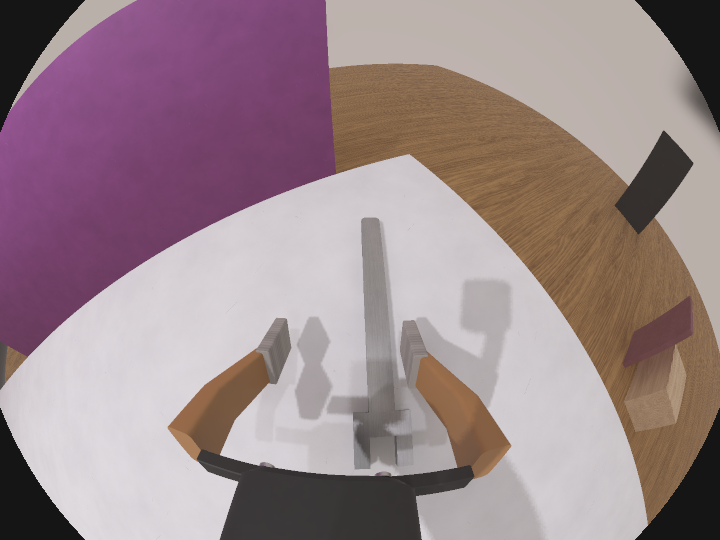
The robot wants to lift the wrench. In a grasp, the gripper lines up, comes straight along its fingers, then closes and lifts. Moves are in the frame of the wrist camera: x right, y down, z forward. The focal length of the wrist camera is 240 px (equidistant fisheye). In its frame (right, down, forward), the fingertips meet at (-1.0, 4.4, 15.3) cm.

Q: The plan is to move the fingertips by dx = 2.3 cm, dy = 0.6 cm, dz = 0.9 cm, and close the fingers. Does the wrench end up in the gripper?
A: Yes

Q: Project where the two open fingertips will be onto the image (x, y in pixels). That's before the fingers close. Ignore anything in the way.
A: (325, 339) and (430, 338)

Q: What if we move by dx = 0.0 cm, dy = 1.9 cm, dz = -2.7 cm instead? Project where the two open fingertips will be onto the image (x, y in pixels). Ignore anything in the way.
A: (279, 376) and (407, 380)

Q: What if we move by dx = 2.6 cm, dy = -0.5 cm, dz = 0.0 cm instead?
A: (327, 327) and (439, 327)

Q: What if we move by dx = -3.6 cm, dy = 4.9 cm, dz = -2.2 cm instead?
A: (237, 405) and (346, 418)

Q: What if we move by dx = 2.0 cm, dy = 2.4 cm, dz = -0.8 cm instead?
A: (317, 372) and (430, 371)

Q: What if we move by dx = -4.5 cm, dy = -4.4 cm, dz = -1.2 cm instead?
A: (220, 269) and (330, 270)
